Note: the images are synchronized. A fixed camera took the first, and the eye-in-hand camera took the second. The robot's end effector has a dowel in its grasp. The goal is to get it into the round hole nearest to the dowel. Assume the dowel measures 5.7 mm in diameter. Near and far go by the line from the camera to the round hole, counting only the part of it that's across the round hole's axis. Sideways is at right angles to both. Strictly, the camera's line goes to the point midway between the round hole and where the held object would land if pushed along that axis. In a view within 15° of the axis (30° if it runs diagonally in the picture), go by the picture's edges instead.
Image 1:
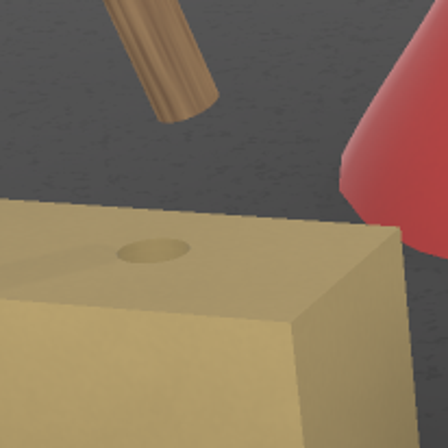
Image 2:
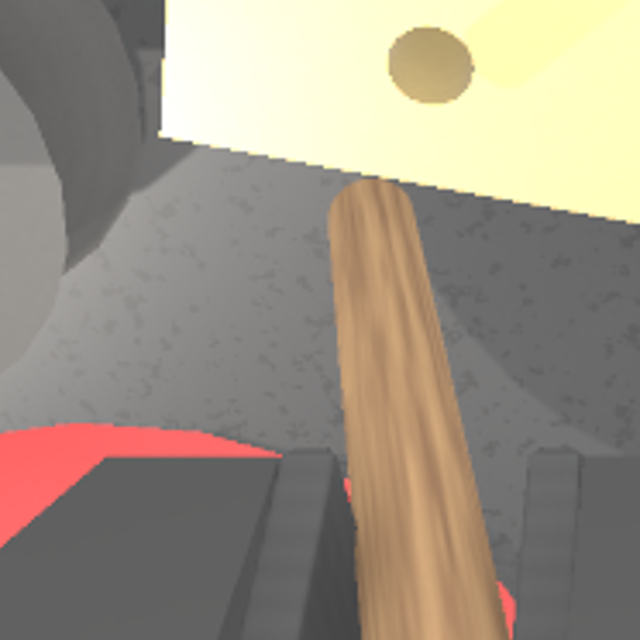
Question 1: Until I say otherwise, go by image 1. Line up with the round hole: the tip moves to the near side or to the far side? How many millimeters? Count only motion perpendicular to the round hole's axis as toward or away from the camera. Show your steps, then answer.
Image 1: tip at x=188, y=105, round hole at x=153, y=250
Image 2: tip at x=371, y=218, round hole at x=430, y=66
Let g be the gap along the axis, d the offset away from image 1's camera, and s the offset to the right in image 1
s ≈ 4.4 mm
In image 1 it looks 11.9 mm out along the axis: 0.95 g + 0.33 d = 11.9
In image 2 it looks -0.3 mm across the axis (right is positive): 0.62 d - 0.78 s = -0.3
Solving: g = 10.8 mm, d = 5.1 mm
So: Near side, 5.1 mm
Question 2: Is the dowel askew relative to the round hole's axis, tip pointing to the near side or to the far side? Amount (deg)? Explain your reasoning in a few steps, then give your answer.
If it were straight, the dowel would be seen about 74° from end-on
It's seen about 70° from end-on
Its back end leans 74 - 70 = 4° to the near side, so its tip points to the far side
So: Far side, 4 degrees
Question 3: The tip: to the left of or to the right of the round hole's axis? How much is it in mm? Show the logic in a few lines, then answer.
Tip at x=188, y=105, round hole at x=153, y=250
Gap along the axis ≈ 10.9 mm
Pushed straight in, it lands at x=202, y=226
Its miss has a component of 51.7 px right
Scale that way ≈ 11.65 px/mm
Offset = 51.7 / 11.65 = 4.4 mm
So: Right, 4.4 mm
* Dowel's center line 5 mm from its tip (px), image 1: x=164, y=54
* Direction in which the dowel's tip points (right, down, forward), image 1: [0.31, 0.77, 0.55]
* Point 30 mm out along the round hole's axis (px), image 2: x=344, y=306
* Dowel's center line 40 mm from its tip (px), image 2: x=424, y=563
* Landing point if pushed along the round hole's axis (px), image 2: x=399, y=141
